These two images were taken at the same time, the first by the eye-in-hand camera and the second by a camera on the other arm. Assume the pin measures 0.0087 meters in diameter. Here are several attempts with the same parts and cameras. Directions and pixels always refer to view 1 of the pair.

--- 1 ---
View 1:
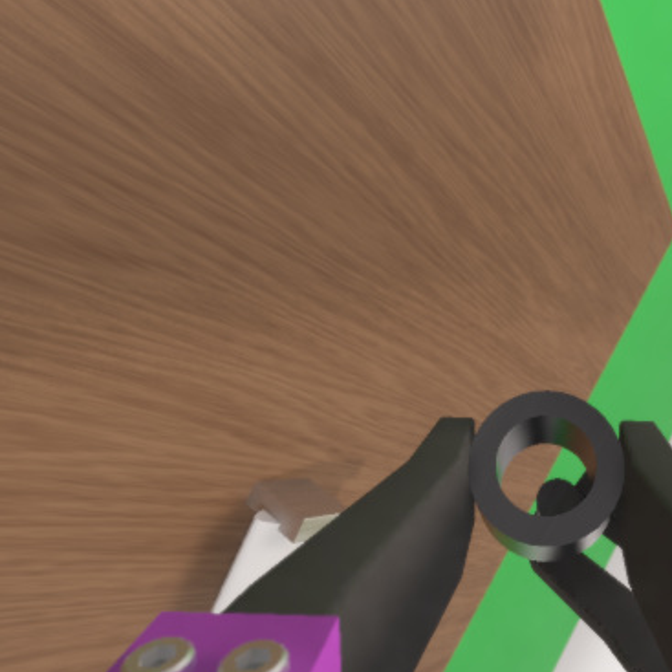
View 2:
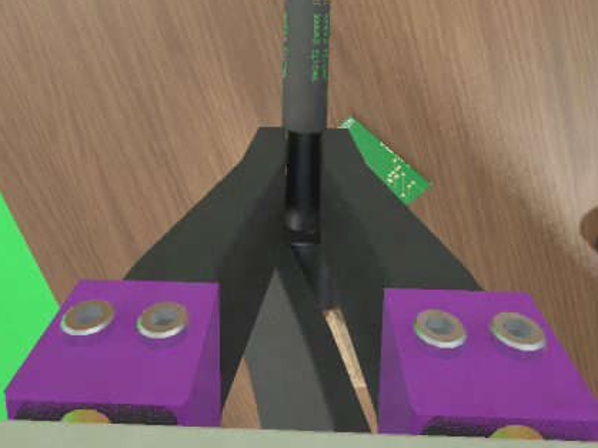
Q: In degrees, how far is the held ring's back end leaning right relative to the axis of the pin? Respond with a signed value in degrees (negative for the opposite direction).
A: 0

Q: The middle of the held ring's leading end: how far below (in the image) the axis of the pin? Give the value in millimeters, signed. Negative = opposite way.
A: -2.4

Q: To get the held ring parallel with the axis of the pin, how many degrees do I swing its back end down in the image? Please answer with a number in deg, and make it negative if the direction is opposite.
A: 0

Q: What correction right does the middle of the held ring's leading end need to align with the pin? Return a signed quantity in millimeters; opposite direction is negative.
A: 2.4
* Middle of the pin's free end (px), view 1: (558, 500)
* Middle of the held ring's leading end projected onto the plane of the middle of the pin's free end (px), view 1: (545, 487)

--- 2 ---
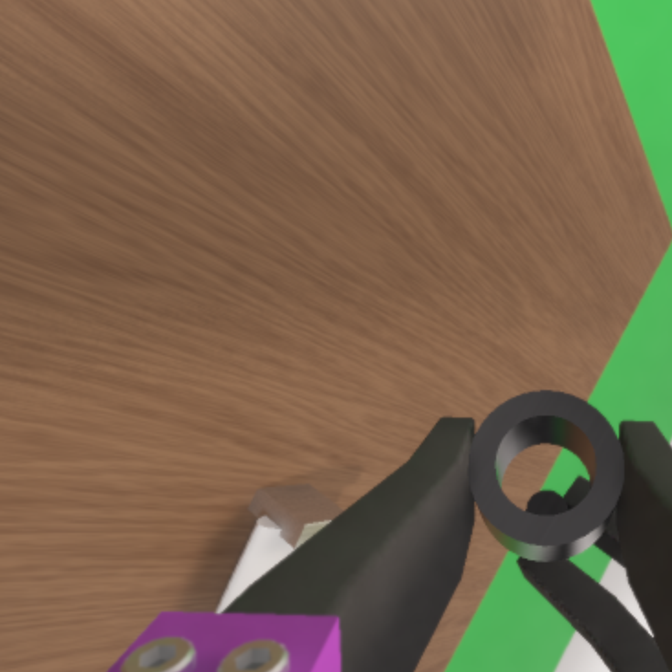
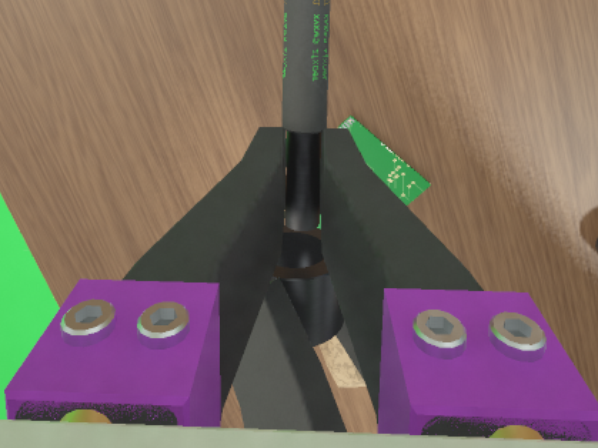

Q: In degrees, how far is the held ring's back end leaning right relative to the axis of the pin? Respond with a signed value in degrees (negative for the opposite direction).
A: 0

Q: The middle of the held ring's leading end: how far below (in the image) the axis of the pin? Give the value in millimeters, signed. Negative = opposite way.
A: -2.8

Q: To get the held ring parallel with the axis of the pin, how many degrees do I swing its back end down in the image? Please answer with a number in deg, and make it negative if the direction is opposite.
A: 0

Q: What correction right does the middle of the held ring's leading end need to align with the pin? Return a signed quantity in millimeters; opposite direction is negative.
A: 0.1
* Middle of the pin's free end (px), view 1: (546, 511)
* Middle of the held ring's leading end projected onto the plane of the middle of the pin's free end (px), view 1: (546, 497)

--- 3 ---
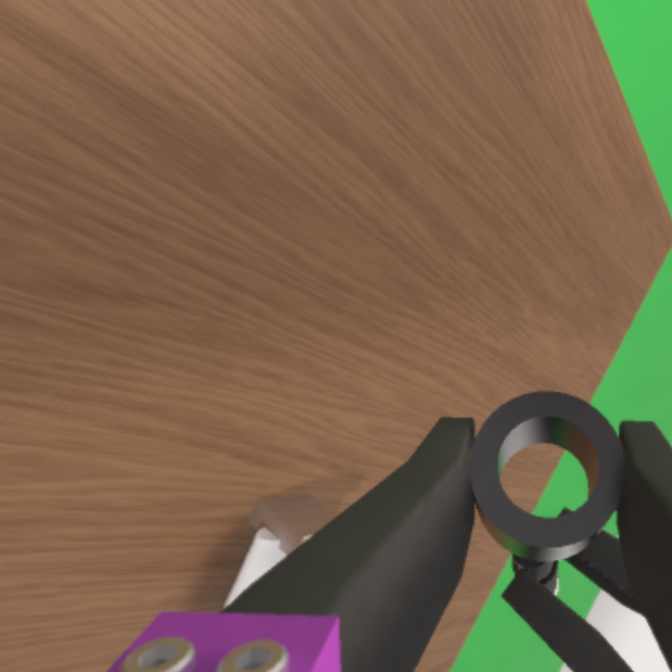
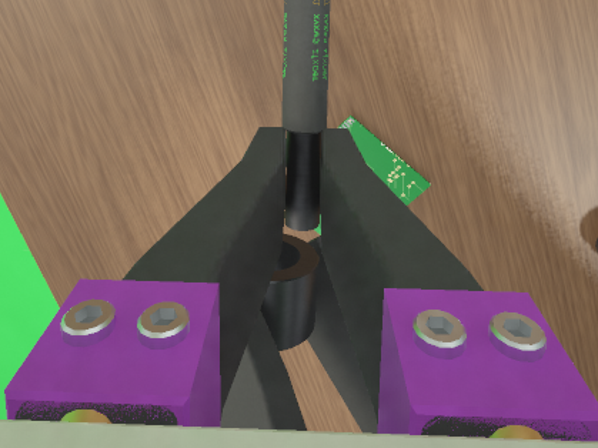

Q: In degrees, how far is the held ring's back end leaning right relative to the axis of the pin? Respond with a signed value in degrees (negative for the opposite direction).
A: 4

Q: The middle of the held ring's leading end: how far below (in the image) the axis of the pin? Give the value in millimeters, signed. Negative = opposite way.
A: -9.4

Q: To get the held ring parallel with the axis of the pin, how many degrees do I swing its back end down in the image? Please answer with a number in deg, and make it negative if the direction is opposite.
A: 0

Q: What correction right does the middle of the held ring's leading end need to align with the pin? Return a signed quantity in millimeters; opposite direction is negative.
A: -2.8
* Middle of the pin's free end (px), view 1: (531, 545)
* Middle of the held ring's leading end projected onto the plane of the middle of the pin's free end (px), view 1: (544, 498)

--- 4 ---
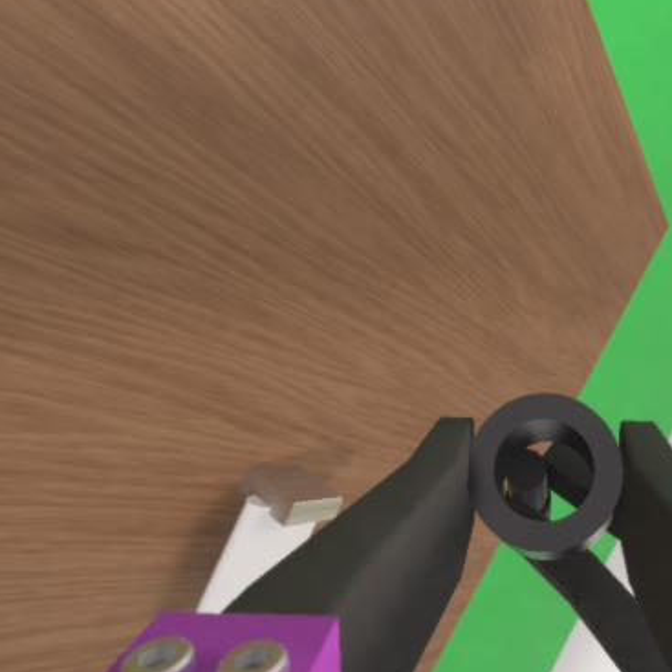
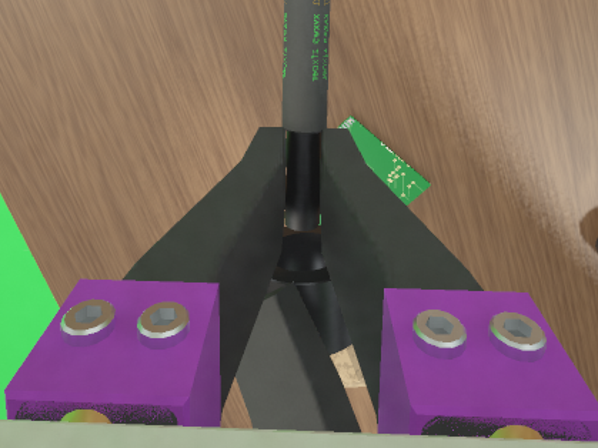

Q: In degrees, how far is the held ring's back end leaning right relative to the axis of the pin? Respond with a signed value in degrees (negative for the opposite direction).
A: -3

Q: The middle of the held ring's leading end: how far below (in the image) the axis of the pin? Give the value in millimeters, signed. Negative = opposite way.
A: 4.4

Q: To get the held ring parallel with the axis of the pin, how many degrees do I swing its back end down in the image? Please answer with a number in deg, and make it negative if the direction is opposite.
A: -3

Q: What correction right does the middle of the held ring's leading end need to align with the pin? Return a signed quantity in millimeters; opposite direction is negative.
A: -4.7
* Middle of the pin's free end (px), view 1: (525, 469)
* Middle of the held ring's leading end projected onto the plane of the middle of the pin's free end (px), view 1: (548, 490)

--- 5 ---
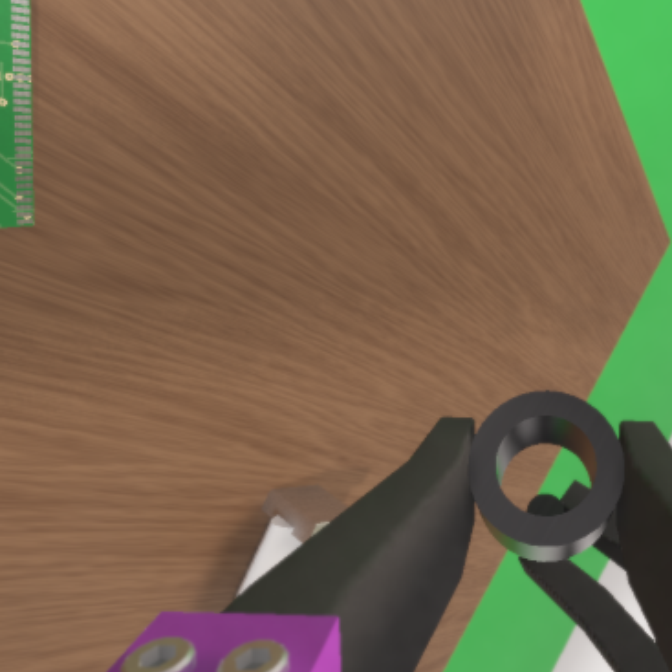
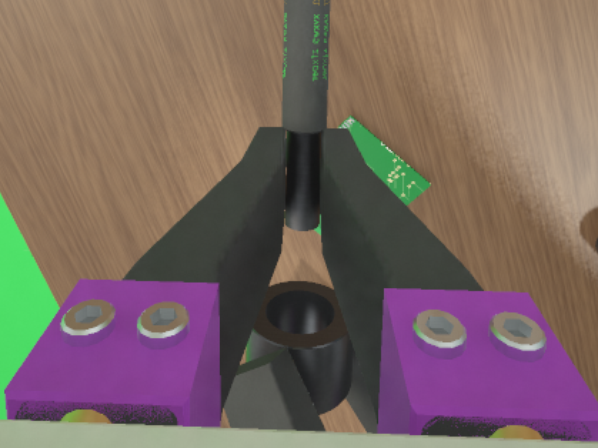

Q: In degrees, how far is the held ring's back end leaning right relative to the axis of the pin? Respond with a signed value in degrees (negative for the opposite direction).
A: 0

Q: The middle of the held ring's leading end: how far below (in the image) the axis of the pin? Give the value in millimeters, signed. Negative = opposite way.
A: 0.0

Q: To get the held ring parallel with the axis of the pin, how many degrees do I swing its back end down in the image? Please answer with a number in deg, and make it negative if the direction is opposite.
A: 0

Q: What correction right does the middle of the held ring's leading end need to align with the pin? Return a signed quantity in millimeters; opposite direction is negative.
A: 0.0
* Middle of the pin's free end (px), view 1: (545, 512)
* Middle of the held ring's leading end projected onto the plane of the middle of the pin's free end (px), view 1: (545, 512)

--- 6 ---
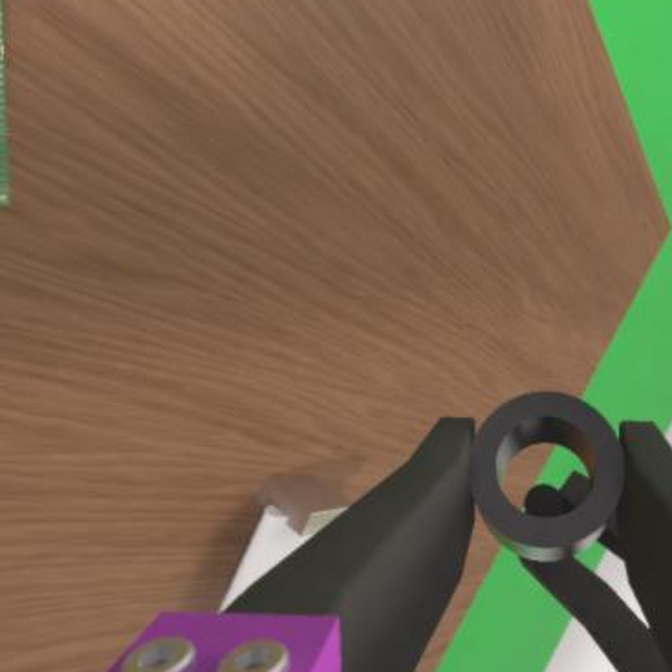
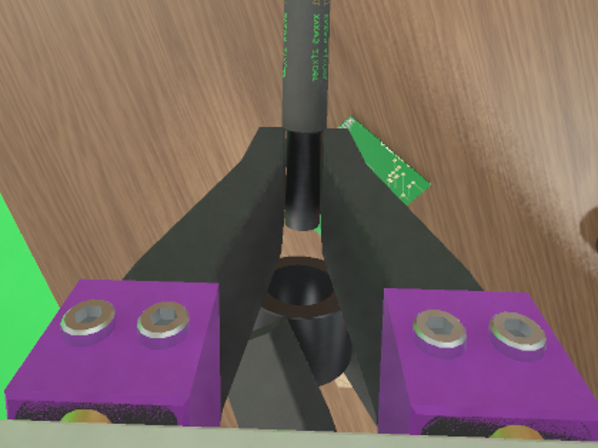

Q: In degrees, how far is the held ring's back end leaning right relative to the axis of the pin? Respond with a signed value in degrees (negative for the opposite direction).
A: 0

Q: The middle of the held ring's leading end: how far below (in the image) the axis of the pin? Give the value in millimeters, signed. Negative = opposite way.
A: 0.0

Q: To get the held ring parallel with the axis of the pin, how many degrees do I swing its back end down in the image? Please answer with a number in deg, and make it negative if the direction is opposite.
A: 0

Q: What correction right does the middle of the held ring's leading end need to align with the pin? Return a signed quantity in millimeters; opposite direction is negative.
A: -0.4
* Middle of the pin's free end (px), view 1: (543, 503)
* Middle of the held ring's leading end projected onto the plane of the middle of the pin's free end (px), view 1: (545, 503)
